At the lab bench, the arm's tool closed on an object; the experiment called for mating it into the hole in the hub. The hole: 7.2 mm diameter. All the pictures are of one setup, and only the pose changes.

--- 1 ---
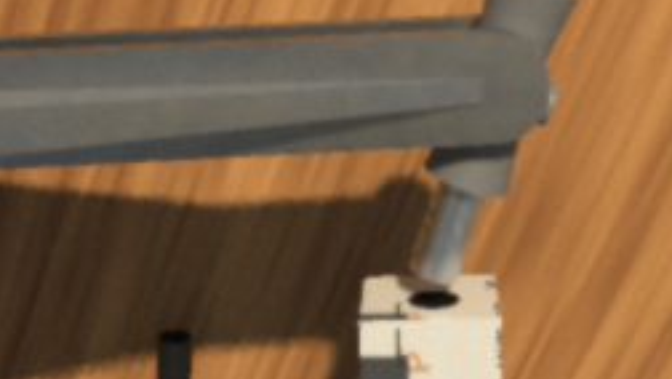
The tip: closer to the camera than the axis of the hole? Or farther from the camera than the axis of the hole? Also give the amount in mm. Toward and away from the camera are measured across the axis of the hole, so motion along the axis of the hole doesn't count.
0.1 mm farther
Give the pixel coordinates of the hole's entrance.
[433, 299]
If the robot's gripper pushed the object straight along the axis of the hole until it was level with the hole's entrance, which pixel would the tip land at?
[433, 299]

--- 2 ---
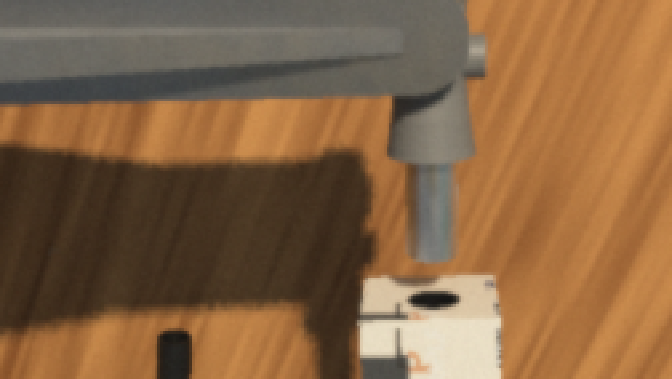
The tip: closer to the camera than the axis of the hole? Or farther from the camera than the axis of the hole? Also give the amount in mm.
0.0 mm
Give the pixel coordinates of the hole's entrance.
[433, 299]
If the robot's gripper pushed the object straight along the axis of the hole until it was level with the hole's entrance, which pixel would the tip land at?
[433, 299]

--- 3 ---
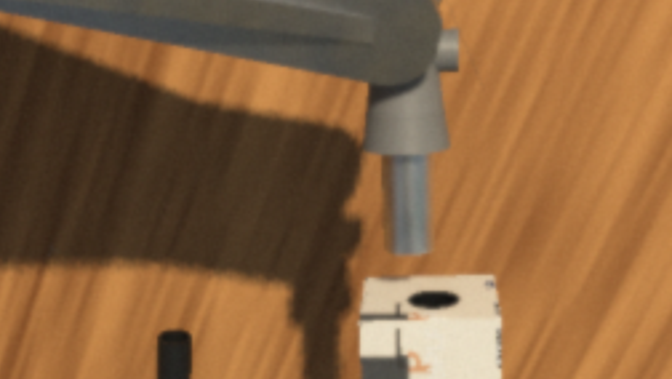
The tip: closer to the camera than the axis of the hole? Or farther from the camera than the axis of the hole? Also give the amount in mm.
1.9 mm farther
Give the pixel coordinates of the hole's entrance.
[433, 299]
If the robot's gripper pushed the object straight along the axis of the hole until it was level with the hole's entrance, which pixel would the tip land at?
[410, 295]

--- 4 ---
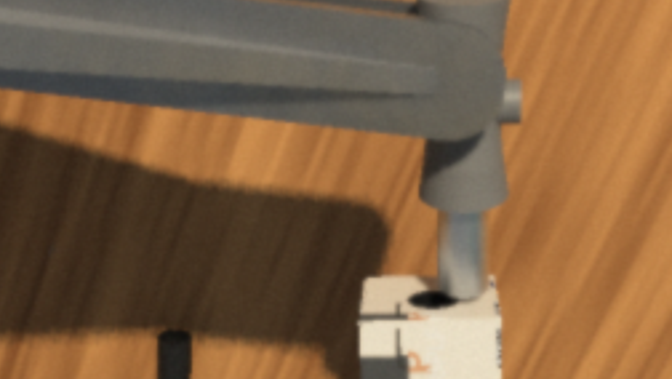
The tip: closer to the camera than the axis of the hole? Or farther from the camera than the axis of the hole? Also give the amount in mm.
0.1 mm farther
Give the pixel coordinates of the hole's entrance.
[433, 299]
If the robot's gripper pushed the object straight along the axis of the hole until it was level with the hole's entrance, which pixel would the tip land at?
[463, 298]

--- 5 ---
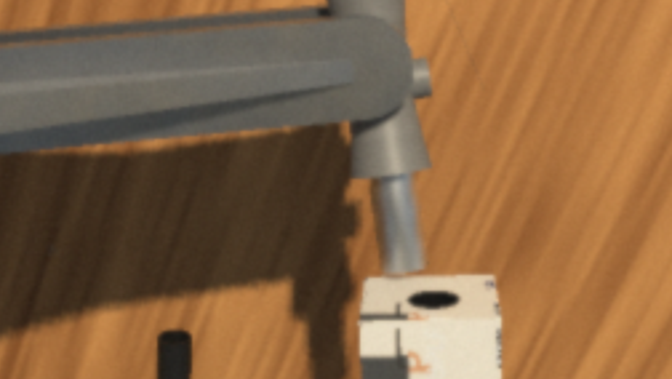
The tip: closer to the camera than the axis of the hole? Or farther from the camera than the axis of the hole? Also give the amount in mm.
9.9 mm farther
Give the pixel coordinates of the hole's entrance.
[433, 299]
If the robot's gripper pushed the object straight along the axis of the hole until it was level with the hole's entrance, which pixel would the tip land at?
[405, 275]
